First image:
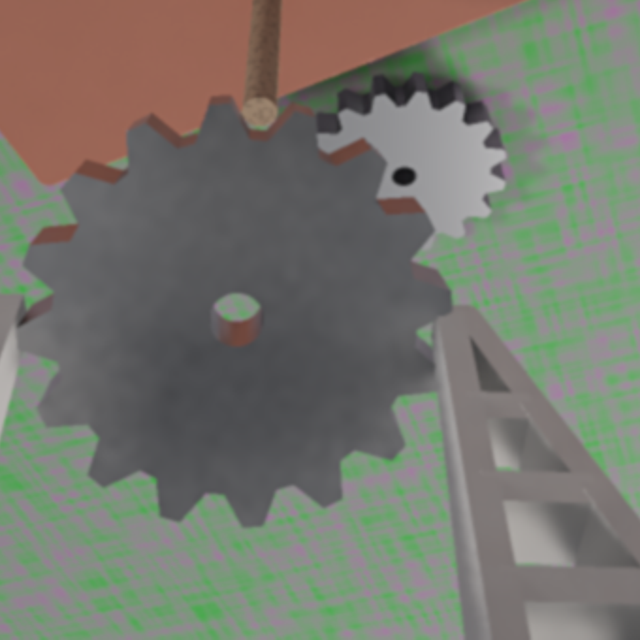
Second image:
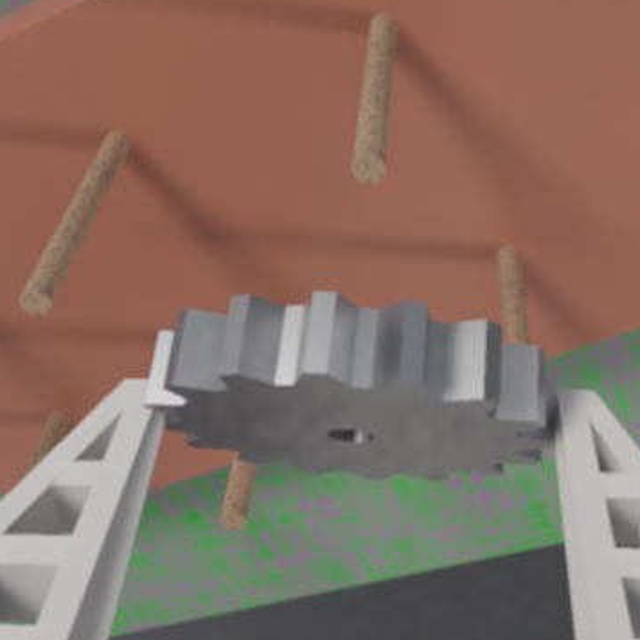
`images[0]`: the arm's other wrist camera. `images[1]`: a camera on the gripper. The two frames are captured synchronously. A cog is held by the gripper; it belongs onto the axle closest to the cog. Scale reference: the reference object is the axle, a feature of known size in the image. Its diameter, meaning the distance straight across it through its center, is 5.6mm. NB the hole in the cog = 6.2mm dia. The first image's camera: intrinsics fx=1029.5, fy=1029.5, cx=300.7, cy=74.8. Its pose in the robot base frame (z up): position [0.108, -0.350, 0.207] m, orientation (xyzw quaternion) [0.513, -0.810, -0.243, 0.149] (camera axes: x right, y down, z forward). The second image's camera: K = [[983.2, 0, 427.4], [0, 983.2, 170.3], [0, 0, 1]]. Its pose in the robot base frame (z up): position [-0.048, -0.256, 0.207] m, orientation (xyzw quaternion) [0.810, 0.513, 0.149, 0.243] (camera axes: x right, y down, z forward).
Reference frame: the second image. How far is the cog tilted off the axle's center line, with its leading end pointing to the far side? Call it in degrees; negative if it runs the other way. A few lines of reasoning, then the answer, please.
If it were straight, the cog would be seen about 45° from end-on
It's seen about 73° from end-on
Its rear end leans 73 - 45 = 28° to the far side, so its leading end points to the near side
So: -28
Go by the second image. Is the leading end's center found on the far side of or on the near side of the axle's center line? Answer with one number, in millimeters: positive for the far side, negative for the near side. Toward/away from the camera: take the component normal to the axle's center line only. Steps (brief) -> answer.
The second image: leading end at (357, 366), axle at (368, 168)
The first image: leading end at (237, 296), axle at (259, 112)
Let g be the gap along the axis, d the offset away from the second image's camera, and s the offset to the right in the second image
s ≈ 1.2 mm
In the second image it looks 25.2 mm out along the axis: 0.55 g + 0.84 d - 0.01 s = 25.2
In the first image it looks 22.8 mm out along the axis: 0.58 g - 0.82 d - 0.03 s = 22.8
Solving: g = 42.5 mm, d = 2.2 mm
So: 2.2
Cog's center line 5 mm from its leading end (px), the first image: (236, 309)
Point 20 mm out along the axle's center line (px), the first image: (253, 193)
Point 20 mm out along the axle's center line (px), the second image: (360, 243)
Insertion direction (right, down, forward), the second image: [0.01, -0.55, 0.84]
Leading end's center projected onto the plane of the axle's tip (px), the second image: (375, 180)
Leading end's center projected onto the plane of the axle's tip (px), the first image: (253, 100)
